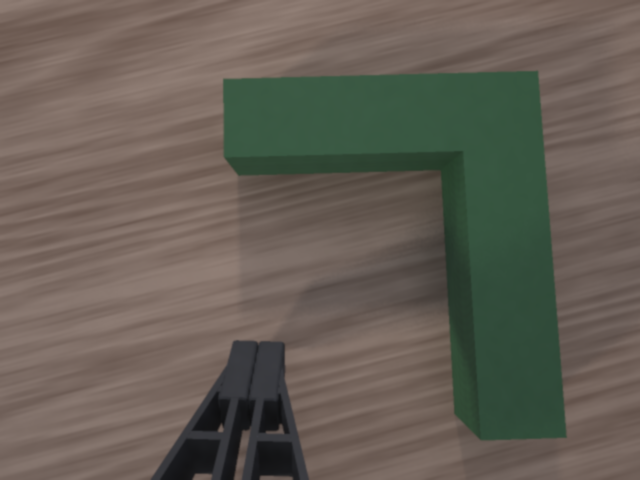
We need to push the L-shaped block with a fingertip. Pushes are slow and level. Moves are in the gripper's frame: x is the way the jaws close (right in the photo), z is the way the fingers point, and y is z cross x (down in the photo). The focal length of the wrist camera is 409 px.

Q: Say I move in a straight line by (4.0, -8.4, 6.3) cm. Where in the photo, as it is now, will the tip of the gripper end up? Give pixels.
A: (378, 76)

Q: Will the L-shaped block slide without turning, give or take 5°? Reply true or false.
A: false

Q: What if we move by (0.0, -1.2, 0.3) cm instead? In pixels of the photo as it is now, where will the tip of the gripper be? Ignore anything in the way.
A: (259, 324)

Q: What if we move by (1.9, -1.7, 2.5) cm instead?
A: (315, 277)
